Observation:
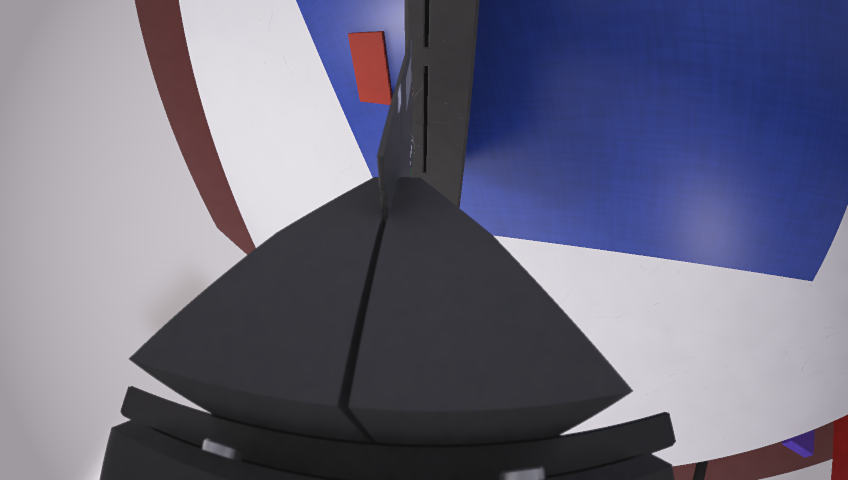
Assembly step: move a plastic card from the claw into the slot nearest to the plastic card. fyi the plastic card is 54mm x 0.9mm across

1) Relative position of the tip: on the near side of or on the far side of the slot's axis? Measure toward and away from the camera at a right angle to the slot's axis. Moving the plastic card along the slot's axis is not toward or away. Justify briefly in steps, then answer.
Tip at [411, 104], slot at [425, 124]
Gap along the axis ≈ 9.4 mm
Pushed straight in, it lands at [412, 95]
Its miss has a component of 27.3 px to the near side
Scale that way ≈ 2.03 px/mm
Offset = 27.3 / 2.03 = 13.4 mm
=> Near side
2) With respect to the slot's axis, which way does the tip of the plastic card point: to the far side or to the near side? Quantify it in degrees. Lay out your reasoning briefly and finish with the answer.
If it were straight, the plastic card would be seen about 25° from end-on
It's seen about 22° from end-on
Its tail end leans 25 - 22 = 3° to the near side, so its tip points to the far side
=> 3 degrees to the far side
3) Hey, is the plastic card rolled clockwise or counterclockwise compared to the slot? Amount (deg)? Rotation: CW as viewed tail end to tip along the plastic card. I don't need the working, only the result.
0 degrees
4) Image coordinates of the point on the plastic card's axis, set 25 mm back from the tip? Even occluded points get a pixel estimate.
[407, 131]
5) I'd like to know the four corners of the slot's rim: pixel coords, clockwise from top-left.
[424, 68], [428, 68], [426, 171], [423, 171]
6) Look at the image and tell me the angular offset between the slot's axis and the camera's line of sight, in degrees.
28
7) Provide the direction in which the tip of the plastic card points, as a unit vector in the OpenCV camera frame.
[0.01, -0.72, 0.70]
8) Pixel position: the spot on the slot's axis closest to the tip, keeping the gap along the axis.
[424, 134]
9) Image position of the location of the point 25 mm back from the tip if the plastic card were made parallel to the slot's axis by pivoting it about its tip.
[405, 134]
